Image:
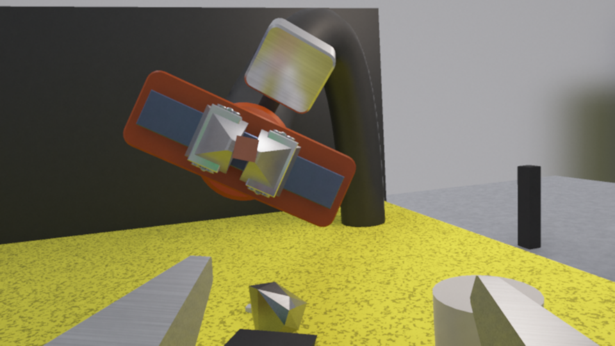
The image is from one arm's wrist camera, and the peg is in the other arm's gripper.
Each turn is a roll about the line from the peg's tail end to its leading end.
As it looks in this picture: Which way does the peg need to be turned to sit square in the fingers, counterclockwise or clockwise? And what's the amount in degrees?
12° clockwise
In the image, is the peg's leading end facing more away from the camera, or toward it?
Toward
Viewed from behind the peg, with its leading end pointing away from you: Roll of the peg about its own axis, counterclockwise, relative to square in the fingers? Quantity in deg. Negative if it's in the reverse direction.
-12
